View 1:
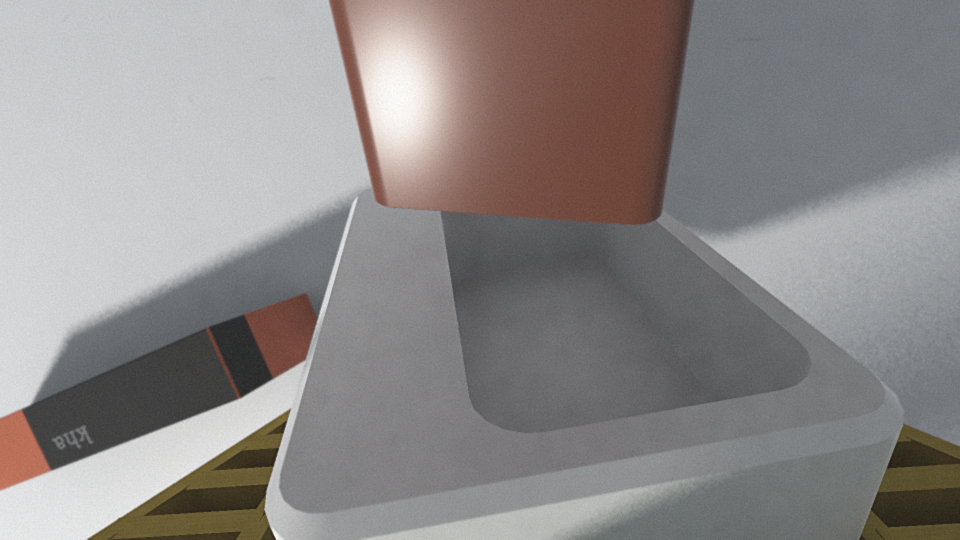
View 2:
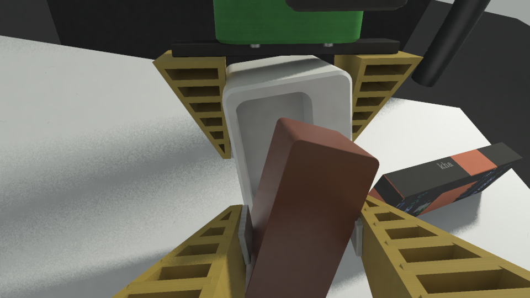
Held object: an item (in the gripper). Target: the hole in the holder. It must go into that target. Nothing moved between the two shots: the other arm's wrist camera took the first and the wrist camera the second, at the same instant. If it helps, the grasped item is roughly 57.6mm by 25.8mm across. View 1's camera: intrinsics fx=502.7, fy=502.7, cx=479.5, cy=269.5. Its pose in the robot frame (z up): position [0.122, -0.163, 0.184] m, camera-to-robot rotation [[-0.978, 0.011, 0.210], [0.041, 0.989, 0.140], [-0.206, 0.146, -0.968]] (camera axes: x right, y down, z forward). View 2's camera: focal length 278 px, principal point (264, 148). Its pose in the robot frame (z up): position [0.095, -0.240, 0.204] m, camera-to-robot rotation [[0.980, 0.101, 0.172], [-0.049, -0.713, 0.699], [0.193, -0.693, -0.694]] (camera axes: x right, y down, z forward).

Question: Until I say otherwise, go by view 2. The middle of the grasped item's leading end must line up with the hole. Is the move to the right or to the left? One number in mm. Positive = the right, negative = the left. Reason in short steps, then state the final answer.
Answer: Leading end at (289, 192), hole at (281, 163)
Gap along the axis ≈ 20.7 mm
Pushed straight in, it lands at (280, 167)
Its miss has a component of 1.2 px to the left
Scale that way ≈ 2.13 px/mm
Offset = 1.2 / 2.13 = 0.6 mm
Answer: +0.6

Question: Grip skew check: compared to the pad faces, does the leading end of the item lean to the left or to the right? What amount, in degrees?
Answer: 8 degrees left

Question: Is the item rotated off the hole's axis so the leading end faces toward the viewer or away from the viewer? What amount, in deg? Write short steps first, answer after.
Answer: If it were straight, the item would be seen about 36° from end-on
It's seen about 28° from end-on
Its back end leans 36 - 28 = 8° toward the viewer, so its leading end points away from the viewer
Answer: 8 degrees away

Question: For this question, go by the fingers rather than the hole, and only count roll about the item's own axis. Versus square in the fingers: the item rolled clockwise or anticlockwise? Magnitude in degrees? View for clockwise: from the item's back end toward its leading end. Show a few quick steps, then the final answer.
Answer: Across its leading end, its midline runs from (258, 185) to (319, 198)
Square in the fingers, that would run from (257, 197) to (320, 187)
So it's rolled about 23° clockwise
Answer: 23 degrees clockwise

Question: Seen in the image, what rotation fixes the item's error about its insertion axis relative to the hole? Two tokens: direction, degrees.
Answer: anticlockwise 24

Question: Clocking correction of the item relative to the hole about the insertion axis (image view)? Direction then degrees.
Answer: CCW 24 deg

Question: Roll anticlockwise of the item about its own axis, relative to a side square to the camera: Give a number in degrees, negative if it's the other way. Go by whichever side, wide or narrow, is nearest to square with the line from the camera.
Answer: -35

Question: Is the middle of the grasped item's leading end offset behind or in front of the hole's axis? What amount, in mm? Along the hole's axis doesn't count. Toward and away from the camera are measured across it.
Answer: 1.8 mm behind

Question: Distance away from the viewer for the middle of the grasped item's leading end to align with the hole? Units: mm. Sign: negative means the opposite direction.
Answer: -1.8

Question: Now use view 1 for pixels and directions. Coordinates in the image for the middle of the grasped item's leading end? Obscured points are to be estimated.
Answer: (556, 102)

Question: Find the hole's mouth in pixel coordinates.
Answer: (563, 253)

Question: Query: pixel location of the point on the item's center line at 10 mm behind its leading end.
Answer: (557, 17)

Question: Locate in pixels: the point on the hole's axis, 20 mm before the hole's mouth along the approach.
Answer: (558, 111)

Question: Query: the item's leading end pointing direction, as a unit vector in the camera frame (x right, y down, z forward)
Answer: [0.08, 0.80, 0.59]

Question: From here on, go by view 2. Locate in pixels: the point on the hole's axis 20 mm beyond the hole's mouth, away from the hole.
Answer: (289, 187)

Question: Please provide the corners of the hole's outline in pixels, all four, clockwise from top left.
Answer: (232, 102), (311, 89), (319, 211), (256, 223)

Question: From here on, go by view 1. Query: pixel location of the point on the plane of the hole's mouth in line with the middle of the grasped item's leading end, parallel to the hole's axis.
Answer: (561, 247)

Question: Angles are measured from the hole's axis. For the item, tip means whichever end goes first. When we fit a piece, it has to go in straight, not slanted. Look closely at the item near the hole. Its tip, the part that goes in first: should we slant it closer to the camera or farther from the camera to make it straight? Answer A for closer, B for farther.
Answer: A

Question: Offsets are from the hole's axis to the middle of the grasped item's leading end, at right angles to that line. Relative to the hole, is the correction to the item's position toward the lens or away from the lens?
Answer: Toward the lens
